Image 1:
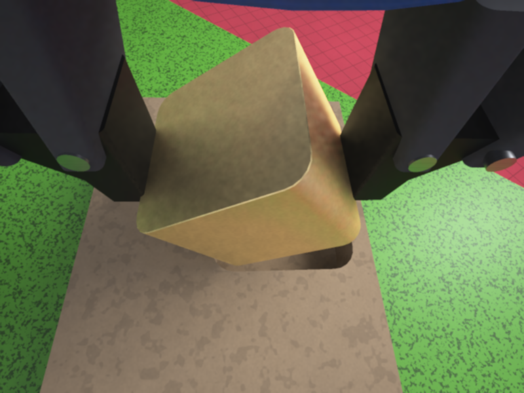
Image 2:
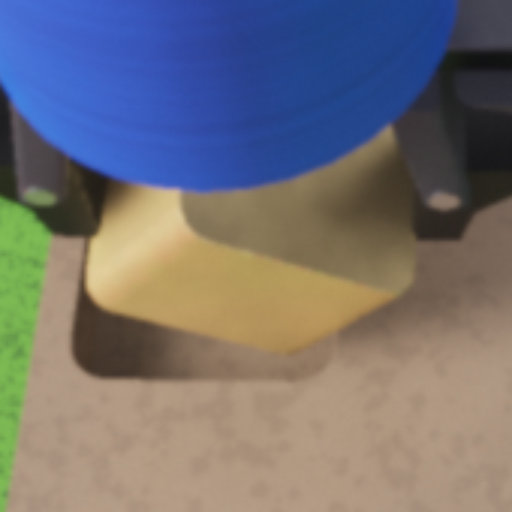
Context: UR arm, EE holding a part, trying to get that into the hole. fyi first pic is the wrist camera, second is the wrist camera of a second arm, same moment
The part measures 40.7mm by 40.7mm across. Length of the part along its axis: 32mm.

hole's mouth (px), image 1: x=280, y=204
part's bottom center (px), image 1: x=281, y=190
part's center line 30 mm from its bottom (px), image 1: x=218, y=132
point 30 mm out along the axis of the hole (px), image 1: x=295, y=150
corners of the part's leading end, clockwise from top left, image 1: x=229, y=158, x=337, y=113, x=364, y=241, x=225, y=268
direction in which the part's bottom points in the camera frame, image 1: [0.51, 0.39, 0.77]
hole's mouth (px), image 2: x=211, y=258
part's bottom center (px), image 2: x=211, y=219
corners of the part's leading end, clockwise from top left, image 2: x=115, y=79, x=321, y=147, x=308, y=361, x=81, y=303
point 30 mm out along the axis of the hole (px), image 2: x=190, y=173
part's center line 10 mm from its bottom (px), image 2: x=239, y=198
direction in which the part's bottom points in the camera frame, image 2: [-0.56, 0.43, 0.71]
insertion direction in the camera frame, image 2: [0.00, 0.56, 0.83]
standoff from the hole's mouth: 12.0 mm
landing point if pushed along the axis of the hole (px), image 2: x=218, y=251
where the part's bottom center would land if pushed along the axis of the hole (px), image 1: x=277, y=207
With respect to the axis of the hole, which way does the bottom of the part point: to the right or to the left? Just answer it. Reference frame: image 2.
left
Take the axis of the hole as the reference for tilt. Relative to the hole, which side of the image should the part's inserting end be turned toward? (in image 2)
Right
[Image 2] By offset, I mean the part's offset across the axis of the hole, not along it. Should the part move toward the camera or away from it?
toward
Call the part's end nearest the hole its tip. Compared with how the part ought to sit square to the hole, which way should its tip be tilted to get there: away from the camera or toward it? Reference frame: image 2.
Toward it
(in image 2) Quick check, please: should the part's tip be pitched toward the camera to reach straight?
Yes
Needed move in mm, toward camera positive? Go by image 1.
-1.5 mm
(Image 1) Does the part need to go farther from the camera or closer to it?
Farther from the camera, by 1.5 mm.
